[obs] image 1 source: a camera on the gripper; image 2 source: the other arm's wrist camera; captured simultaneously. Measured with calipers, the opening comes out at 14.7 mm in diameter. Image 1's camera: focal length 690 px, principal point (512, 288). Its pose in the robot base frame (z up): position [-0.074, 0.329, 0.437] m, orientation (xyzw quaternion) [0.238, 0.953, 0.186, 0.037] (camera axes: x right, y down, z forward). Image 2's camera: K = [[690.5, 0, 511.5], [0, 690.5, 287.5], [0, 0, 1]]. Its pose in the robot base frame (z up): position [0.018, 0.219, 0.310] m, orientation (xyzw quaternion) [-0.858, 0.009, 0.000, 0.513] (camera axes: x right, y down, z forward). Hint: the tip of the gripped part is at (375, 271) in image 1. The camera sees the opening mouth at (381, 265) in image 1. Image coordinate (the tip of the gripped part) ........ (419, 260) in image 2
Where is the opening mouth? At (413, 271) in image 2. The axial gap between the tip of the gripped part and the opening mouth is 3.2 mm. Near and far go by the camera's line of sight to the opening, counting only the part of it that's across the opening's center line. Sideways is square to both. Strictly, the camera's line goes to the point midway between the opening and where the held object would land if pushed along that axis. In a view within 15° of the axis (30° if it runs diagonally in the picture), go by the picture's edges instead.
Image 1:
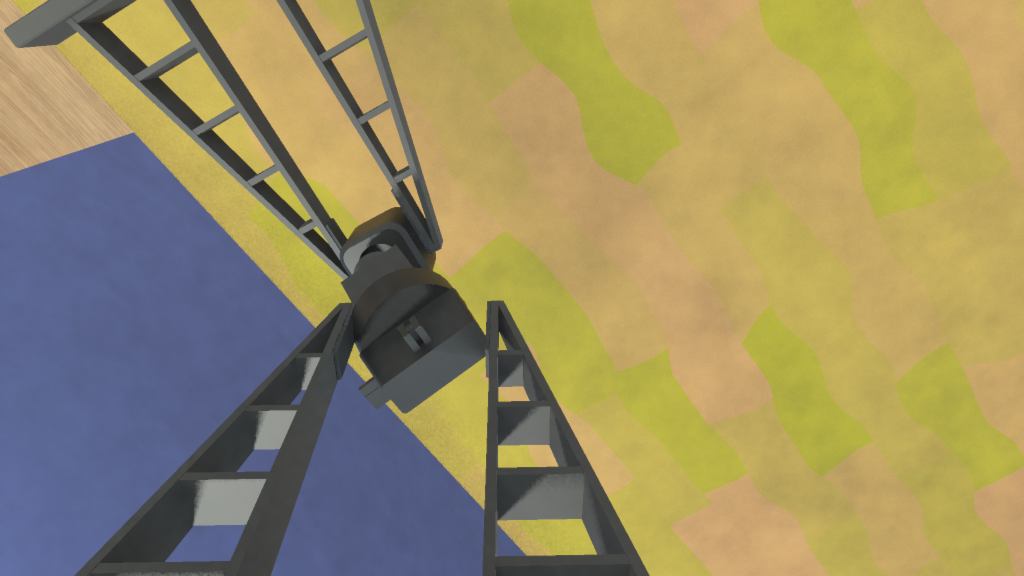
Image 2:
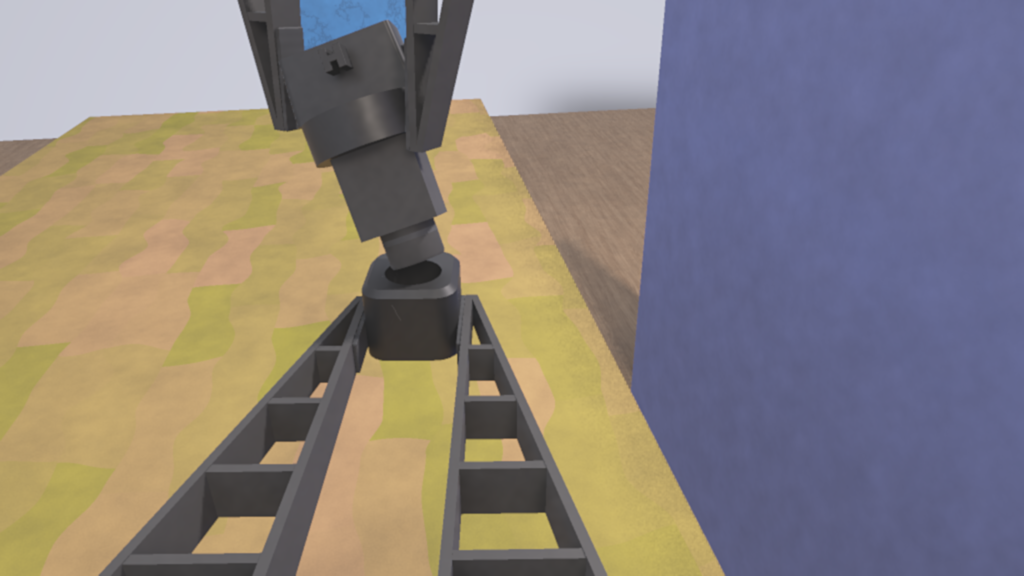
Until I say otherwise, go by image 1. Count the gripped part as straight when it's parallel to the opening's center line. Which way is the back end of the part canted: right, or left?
It's canted right.

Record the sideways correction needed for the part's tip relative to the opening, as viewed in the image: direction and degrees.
Right, 26.1°

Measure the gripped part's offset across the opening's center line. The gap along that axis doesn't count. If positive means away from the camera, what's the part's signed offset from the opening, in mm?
+1 mm
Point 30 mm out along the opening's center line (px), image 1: (364, 303)
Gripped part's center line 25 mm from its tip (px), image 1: (400, 309)
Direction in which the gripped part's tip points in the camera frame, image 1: [-0.44, -0.45, 0.78]
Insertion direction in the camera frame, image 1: [-0.01, -0.38, 0.93]
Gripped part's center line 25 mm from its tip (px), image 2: (384, 166)
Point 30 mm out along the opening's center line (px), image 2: (404, 158)
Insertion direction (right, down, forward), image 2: [0.00, 0.88, 0.47]
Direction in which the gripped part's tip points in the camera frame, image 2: [0.33, 0.93, 0.15]
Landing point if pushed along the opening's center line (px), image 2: (419, 271)
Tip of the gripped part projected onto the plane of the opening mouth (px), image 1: (377, 267)

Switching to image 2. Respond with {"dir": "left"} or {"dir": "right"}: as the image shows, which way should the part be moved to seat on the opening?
{"dir": "left"}

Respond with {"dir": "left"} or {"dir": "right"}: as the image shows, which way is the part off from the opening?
{"dir": "right"}
